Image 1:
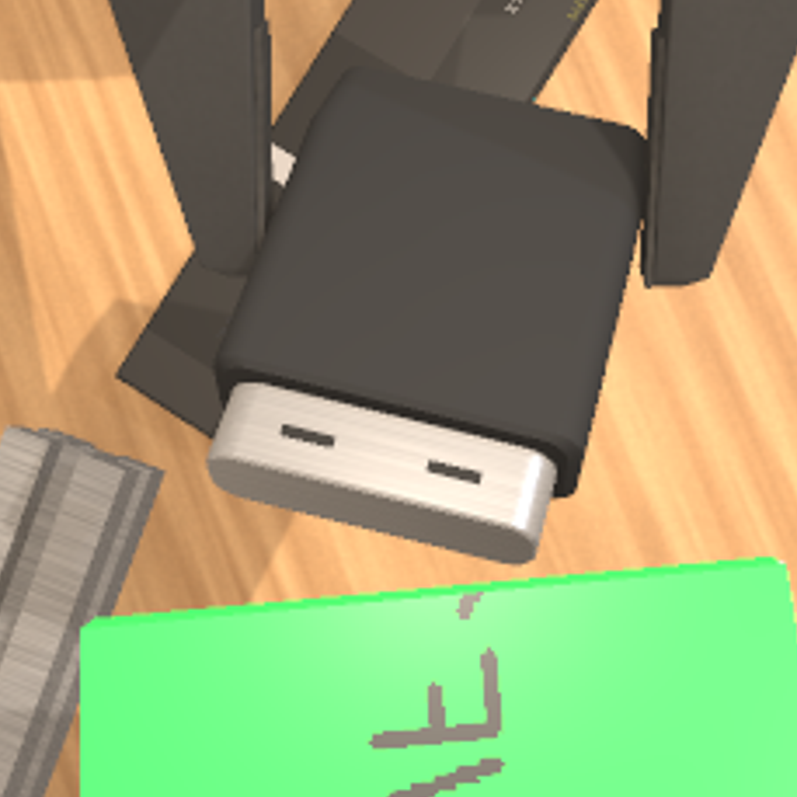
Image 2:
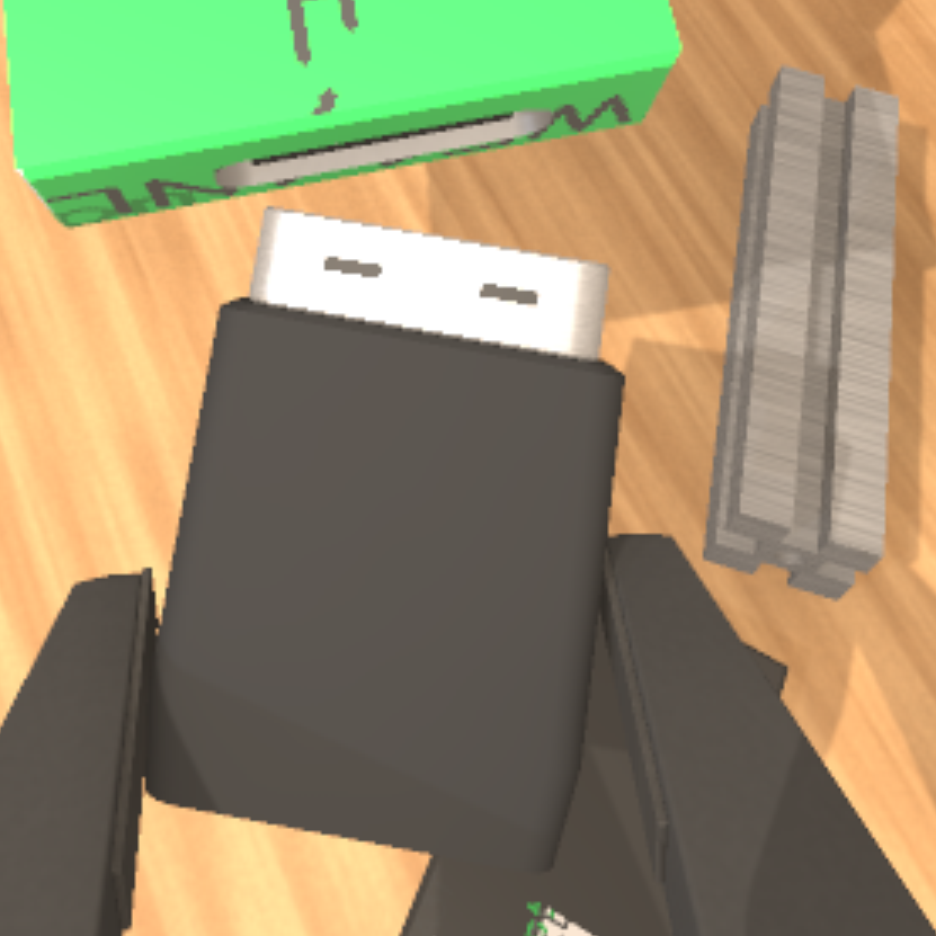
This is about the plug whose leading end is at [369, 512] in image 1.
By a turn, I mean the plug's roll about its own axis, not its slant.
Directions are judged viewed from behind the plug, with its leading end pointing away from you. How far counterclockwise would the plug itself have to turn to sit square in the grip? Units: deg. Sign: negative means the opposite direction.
-1
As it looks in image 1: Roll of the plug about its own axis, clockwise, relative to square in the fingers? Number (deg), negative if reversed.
1
